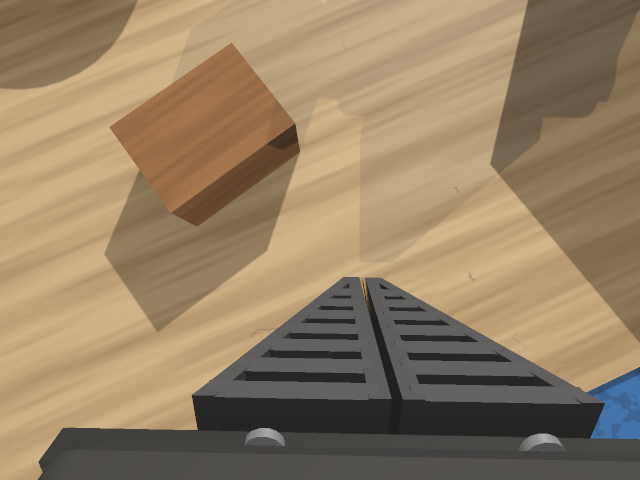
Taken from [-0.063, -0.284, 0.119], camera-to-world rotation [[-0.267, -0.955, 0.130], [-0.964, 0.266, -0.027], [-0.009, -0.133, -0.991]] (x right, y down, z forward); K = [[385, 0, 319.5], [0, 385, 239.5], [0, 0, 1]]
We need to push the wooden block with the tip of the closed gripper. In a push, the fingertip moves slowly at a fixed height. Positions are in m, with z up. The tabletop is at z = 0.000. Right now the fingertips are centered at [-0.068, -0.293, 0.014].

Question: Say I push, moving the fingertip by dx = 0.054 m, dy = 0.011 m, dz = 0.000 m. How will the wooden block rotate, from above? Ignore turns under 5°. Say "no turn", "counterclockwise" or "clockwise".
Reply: counterclockwise
